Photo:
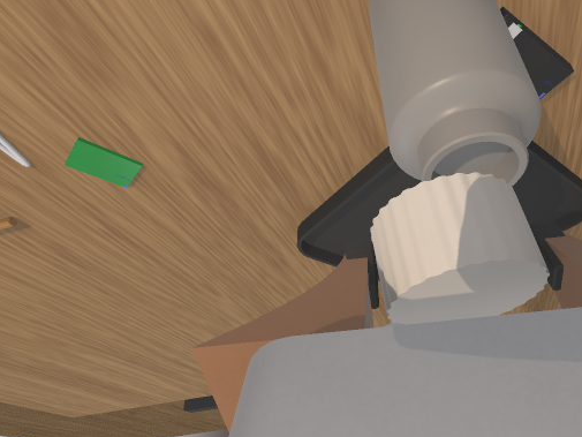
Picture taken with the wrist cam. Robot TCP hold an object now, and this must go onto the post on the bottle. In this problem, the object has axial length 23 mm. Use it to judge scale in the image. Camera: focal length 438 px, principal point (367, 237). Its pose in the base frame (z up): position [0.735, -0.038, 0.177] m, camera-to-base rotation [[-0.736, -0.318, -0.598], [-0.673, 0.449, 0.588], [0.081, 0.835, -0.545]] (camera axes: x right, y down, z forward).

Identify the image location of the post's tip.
(474, 173)
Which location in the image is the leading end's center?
(442, 220)
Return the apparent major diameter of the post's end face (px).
106 px
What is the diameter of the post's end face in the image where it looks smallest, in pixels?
64 px
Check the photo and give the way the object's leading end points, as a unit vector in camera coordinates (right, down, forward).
[-0.17, -0.84, 0.51]
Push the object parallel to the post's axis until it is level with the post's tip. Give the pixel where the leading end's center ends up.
(431, 169)
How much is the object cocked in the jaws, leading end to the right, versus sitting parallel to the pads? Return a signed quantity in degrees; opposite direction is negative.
-5
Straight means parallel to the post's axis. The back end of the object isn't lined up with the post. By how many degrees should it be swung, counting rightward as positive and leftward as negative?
-4°
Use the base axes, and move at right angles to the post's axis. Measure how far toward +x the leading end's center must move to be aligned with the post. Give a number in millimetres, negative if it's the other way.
-11.6
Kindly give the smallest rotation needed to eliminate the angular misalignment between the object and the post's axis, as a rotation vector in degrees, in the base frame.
[-2, 5, 0]
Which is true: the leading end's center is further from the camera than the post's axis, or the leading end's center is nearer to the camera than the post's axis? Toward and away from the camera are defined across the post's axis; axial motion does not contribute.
nearer
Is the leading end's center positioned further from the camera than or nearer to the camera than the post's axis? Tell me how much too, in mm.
nearer, 6.8 mm
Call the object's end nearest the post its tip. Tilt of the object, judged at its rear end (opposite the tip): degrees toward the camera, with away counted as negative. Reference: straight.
-3°
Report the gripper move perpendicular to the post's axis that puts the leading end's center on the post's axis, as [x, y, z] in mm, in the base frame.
[-11.6, -6.9, 0.0]
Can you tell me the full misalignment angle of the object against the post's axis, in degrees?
5 degrees
